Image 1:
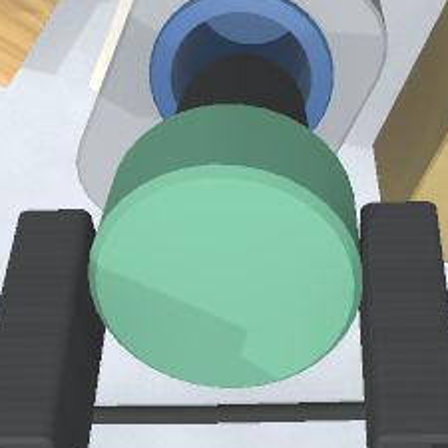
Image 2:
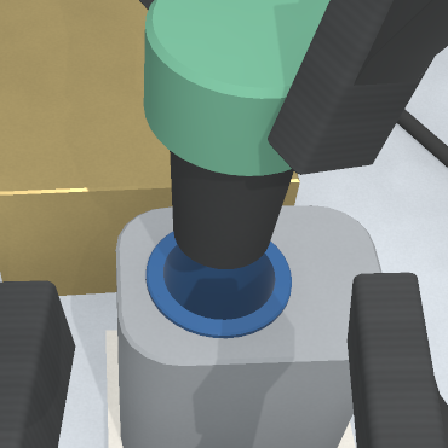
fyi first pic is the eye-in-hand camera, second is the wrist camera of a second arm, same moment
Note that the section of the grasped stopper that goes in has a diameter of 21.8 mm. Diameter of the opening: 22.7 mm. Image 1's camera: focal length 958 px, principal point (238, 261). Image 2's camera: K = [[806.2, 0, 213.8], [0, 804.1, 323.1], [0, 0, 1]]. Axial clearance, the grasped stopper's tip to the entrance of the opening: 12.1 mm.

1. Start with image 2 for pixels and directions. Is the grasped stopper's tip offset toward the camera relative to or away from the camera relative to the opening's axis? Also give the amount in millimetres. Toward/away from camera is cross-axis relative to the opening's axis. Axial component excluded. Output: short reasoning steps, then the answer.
Image 2: tip at (222, 231), opening at (219, 274)
Image 1: tip at (242, 112), opening at (240, 80)
Let g be the gap along the axis, d the offset away from image 2's camera, and s the offset to the right in image 2
s ≈ -0.7 mm
In image 2 it looks 8.1 mm out along the axis: 0.63 g + 0.78 d = 8.1
In image 1 it looks 0.8 mm across the axis (right is positive): 0.87 d - 0.49 s = 0.8
Solving: g = 12.2 mm, d = 0.5 mm
So: Away, 0.5 mm
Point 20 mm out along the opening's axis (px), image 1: (234, 138)
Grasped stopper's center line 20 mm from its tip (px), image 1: (235, 178)
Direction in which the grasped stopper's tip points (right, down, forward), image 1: [0.05, -0.56, 0.82]
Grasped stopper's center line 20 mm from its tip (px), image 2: (233, 152)
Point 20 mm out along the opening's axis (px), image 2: (229, 205)
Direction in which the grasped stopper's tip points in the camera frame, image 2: [-0.09, 0.57, 0.81]
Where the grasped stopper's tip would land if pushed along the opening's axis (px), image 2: (216, 271)
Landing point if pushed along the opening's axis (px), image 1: (246, 79)
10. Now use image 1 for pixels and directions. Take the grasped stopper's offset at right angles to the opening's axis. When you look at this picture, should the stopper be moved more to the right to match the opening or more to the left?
left
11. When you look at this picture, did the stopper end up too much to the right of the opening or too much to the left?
right
